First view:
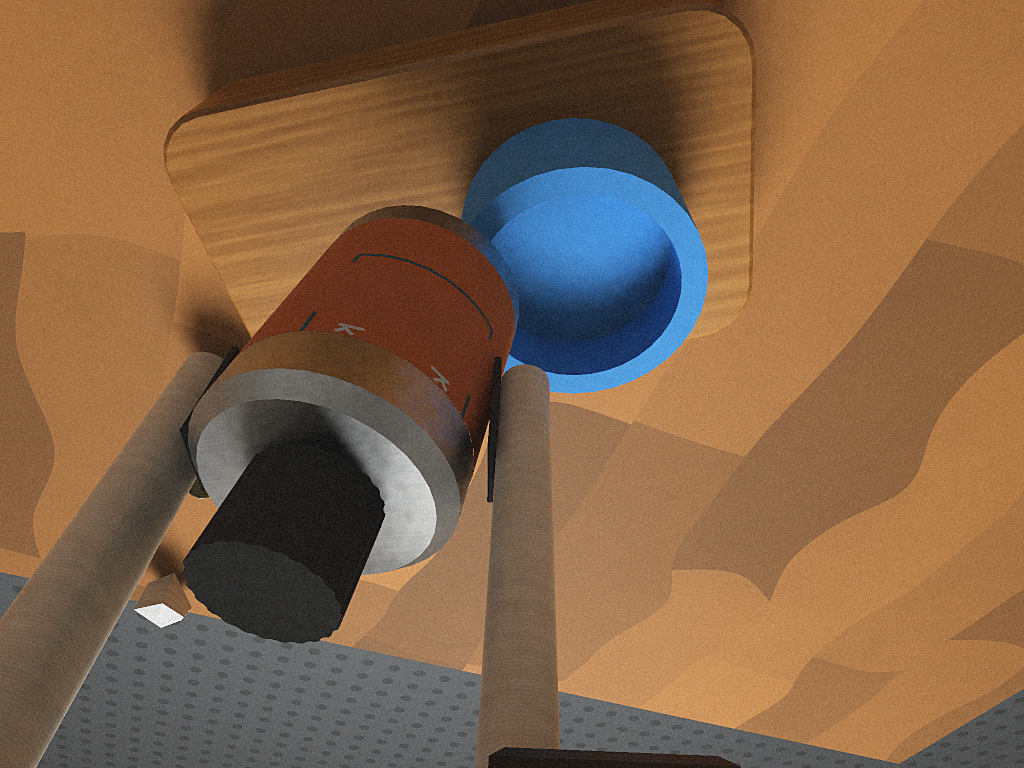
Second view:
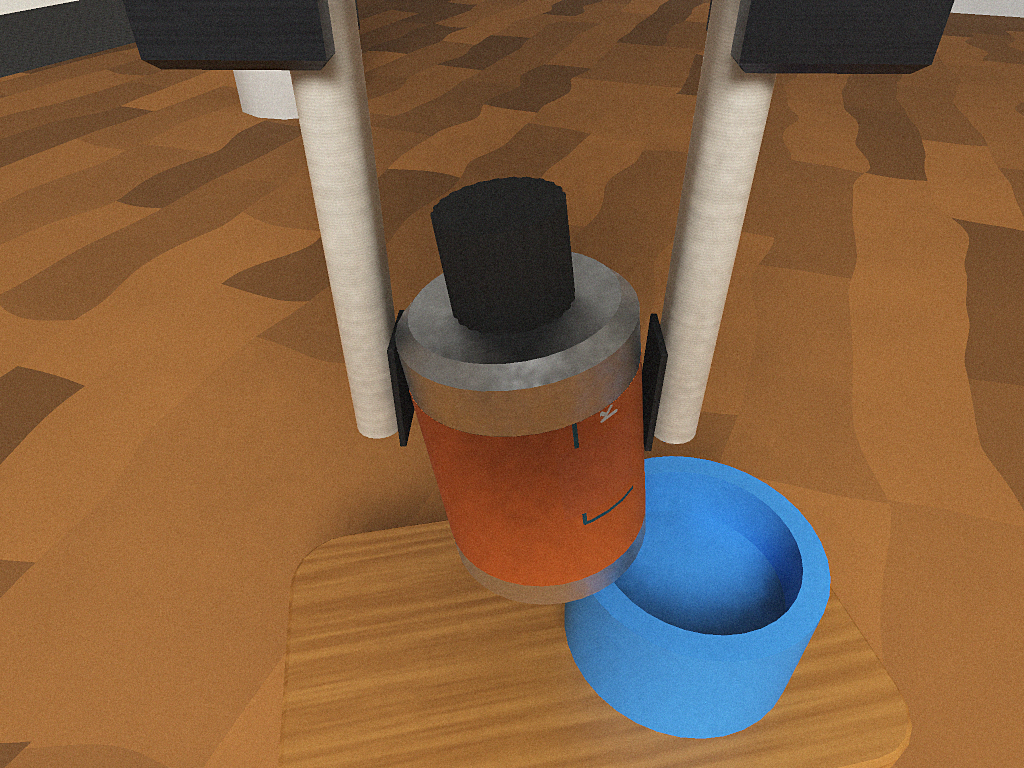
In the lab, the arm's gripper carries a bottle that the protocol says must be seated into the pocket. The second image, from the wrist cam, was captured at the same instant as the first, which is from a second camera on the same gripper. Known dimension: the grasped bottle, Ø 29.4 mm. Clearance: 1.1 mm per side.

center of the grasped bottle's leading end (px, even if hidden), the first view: (425,292)
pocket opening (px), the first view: (577,293)
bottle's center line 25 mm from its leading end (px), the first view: (371,394)
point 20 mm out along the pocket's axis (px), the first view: (587,370)
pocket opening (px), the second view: (697,543)
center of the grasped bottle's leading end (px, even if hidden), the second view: (550,529)
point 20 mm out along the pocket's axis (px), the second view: (723,451)
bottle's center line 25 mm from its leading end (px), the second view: (530,408)
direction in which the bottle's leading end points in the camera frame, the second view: [0.14, 0.78, 0.61]
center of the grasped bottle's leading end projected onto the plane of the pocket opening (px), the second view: (549,538)
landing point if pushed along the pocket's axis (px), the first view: (427,286)
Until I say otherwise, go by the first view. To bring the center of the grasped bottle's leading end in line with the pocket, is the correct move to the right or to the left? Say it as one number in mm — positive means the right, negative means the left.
23.2
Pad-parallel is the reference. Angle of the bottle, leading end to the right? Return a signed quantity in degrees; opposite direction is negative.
8.0
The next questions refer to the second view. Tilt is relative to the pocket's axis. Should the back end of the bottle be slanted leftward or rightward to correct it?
It should be slanted rightward.
